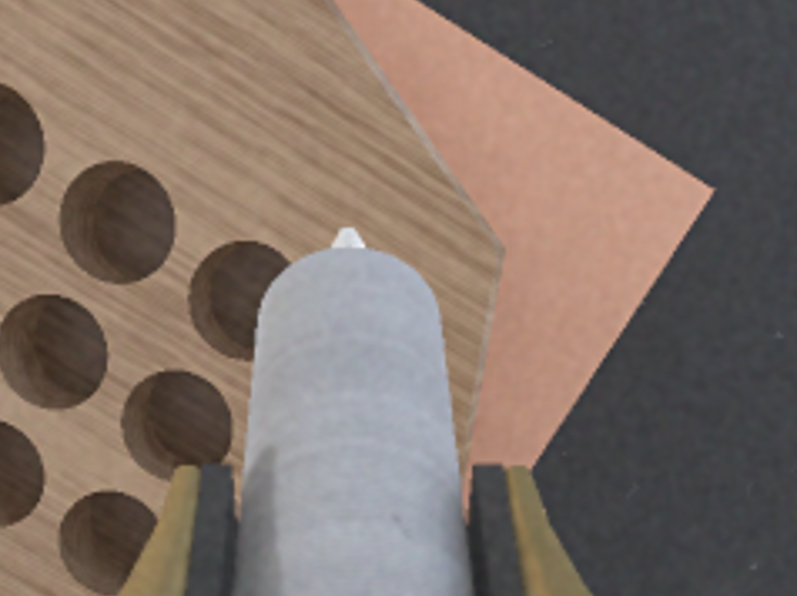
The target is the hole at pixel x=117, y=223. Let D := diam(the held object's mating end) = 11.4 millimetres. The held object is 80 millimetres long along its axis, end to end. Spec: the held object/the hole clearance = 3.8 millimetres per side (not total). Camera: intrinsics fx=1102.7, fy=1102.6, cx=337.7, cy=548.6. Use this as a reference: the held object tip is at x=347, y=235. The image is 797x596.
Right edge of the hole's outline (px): x=175, y=223
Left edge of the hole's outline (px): x=59, y=223
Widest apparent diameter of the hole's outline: 125 px
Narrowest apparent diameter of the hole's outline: 115 px
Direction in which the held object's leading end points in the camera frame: [0.00, -0.70, 0.72]
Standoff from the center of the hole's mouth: 45.1 mm
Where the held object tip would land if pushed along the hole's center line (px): x=366, y=239
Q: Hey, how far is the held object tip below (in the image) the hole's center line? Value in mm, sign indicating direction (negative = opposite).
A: +2.5
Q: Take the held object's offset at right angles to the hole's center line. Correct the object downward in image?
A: No
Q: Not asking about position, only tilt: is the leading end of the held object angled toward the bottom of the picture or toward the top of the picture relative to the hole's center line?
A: Up
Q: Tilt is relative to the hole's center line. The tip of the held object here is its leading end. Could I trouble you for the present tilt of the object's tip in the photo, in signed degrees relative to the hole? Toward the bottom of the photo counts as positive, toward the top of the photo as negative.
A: -29°
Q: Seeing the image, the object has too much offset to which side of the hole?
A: The right
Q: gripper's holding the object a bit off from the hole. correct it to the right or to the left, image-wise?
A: to the left
